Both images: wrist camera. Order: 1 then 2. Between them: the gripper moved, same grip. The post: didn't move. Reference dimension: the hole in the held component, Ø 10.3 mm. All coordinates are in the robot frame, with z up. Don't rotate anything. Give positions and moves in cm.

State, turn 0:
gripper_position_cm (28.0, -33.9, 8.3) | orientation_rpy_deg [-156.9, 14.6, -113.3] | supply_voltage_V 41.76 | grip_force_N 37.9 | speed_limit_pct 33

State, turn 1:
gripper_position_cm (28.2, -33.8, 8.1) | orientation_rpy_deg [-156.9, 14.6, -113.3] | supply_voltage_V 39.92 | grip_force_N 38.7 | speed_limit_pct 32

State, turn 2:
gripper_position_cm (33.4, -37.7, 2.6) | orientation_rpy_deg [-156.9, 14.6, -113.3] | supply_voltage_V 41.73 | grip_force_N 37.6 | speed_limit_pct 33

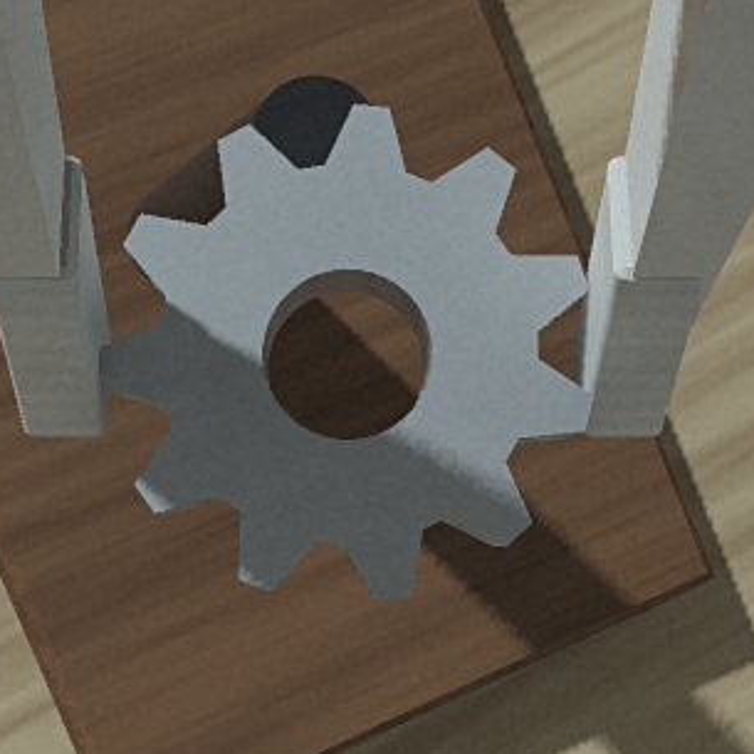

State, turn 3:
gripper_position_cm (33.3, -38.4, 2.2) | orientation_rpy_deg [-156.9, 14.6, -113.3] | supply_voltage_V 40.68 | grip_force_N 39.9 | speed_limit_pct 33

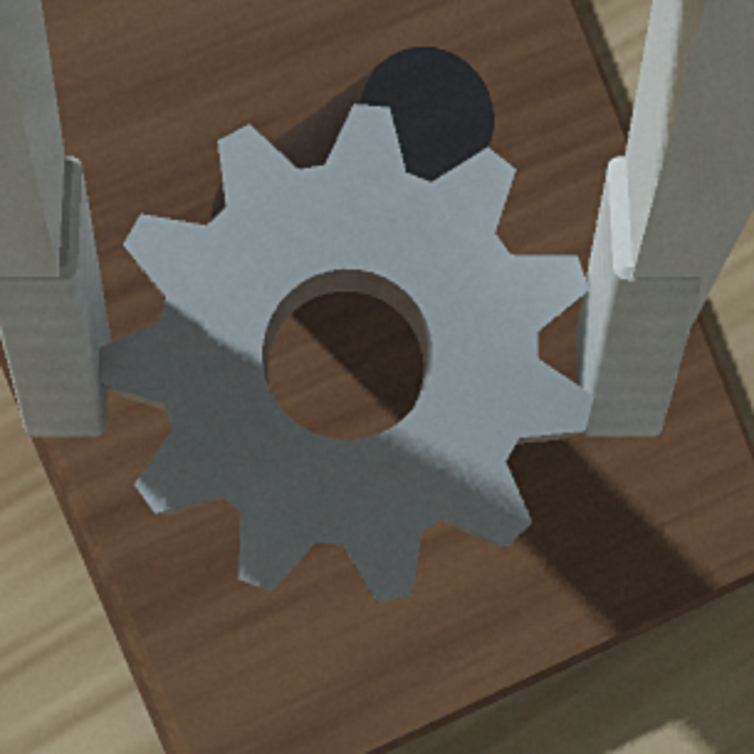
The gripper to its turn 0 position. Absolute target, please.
(28.0, -33.9, 8.3)
